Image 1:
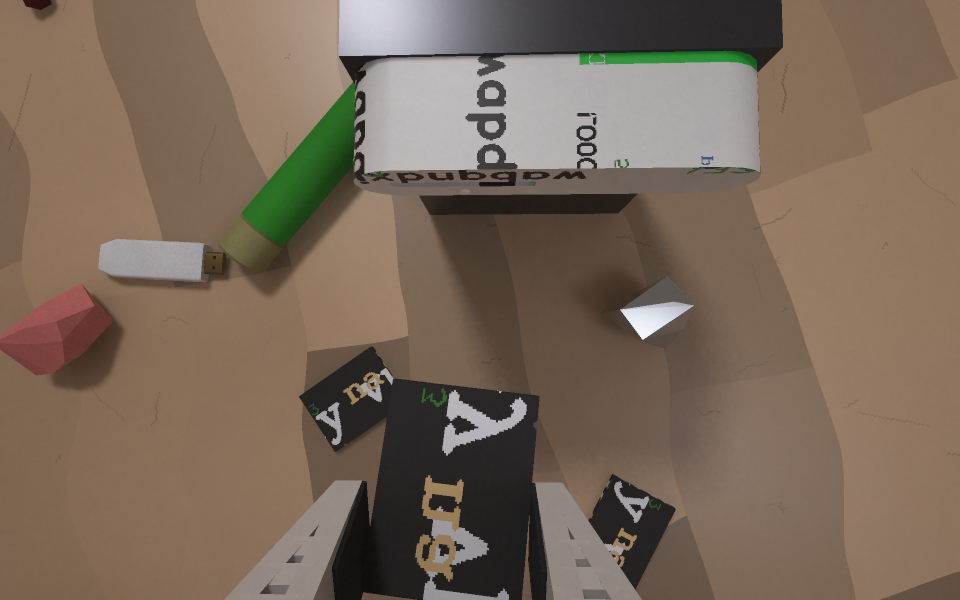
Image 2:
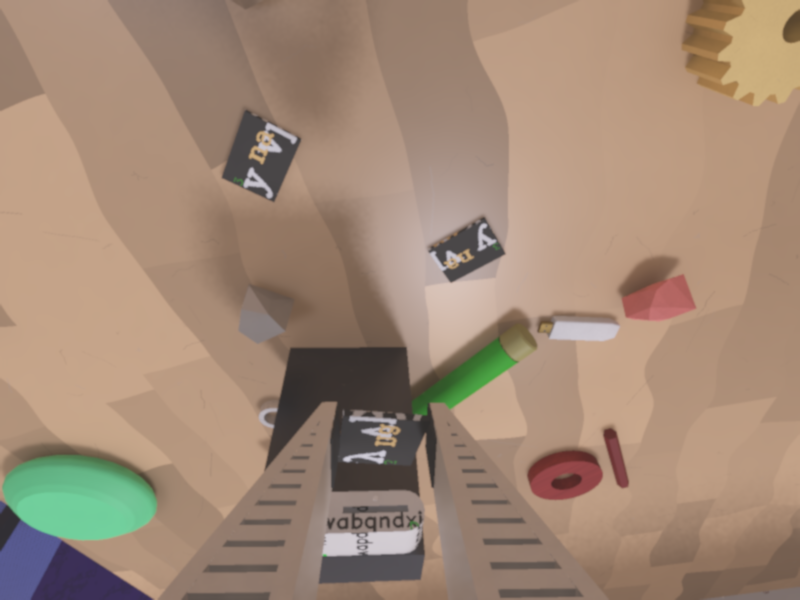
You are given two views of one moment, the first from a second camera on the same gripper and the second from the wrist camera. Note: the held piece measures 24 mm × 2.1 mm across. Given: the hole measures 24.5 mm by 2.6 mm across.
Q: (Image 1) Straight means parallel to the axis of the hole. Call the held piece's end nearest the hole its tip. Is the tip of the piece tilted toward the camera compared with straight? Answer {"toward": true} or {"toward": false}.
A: {"toward": false}
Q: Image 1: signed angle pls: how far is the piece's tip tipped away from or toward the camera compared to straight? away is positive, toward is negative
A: +11°
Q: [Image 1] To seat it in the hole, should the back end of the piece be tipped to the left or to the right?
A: right
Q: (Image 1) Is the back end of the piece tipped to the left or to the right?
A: left
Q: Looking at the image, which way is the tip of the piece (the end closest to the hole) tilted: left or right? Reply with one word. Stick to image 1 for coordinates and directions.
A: right
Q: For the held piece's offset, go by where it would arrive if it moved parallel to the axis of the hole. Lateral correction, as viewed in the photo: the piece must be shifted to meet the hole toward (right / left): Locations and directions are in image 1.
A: Left
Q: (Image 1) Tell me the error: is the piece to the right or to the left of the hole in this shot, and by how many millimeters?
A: To the right, 1 millimeter
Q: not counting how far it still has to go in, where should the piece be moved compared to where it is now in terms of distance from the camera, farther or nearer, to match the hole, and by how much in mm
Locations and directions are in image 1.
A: farther, 1 mm
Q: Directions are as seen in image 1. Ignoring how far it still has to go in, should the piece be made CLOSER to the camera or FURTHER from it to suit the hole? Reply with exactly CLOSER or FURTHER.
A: FURTHER
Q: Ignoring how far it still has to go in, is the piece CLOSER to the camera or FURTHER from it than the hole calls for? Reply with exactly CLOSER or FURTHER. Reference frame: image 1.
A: CLOSER
